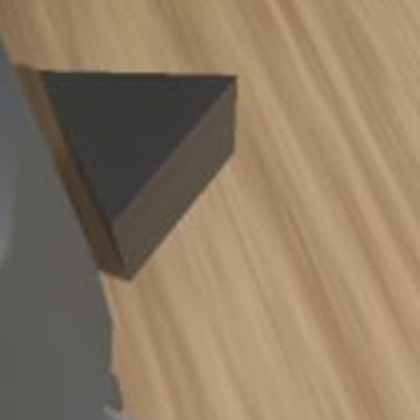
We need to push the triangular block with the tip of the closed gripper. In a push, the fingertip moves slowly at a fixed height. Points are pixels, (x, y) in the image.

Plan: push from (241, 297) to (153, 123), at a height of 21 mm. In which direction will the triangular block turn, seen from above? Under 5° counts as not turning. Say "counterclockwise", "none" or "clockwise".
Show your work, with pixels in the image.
In the image, it goes mostly up.
The center of mass is at (137, 160). Projected to the push's height, it's at (136, 153).
The push's line passes right of the center of mass.
Pushing up, right of the center of mass, turns it counterclockwise.
Answer: counterclockwise
